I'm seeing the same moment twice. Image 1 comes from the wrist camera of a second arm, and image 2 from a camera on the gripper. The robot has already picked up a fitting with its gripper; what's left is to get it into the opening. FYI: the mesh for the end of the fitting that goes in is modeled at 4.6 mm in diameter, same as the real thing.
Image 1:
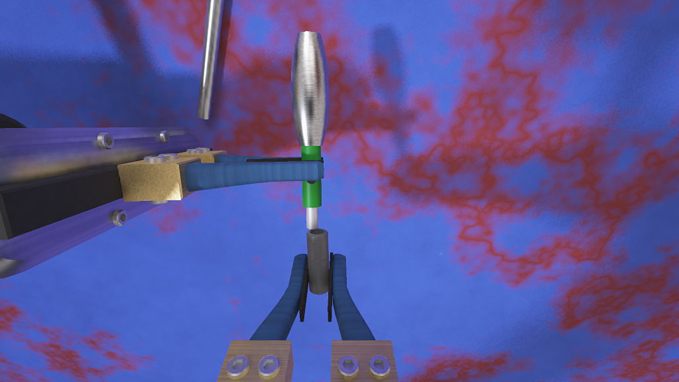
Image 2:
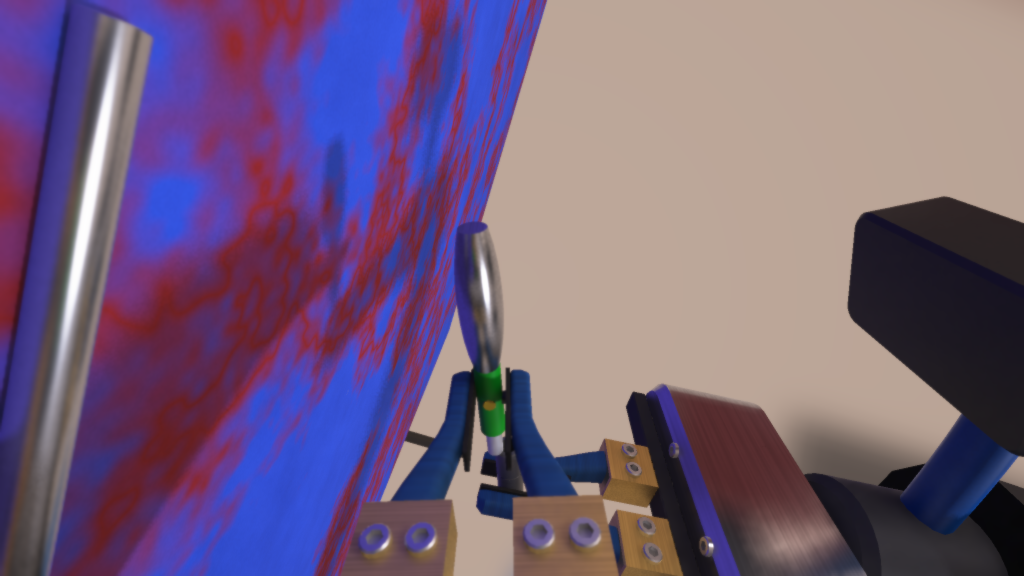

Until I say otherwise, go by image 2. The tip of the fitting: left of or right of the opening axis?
left
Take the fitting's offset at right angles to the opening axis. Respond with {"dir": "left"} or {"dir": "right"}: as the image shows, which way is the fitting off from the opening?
{"dir": "left"}
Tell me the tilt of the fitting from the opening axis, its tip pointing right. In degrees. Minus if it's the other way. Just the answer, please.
1
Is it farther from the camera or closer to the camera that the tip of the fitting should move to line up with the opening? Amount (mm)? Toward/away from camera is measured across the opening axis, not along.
farther, 1.5 mm
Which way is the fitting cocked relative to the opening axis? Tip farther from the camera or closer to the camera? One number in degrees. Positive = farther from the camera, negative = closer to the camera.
-2
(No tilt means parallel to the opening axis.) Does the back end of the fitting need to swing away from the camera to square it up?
No
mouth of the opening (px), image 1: (317, 231)
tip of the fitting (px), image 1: (312, 227)
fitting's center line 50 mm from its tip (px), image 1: (310, 93)
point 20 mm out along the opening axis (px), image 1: (314, 179)
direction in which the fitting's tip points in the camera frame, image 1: [0.00, 0.98, 0.19]
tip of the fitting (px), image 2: (495, 449)
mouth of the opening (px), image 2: (508, 445)
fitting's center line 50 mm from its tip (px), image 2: (480, 302)
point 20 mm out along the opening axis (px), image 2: (505, 394)
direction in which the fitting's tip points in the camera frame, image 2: [0.06, 0.89, 0.46]
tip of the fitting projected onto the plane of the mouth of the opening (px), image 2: (495, 450)
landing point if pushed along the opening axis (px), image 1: (312, 228)
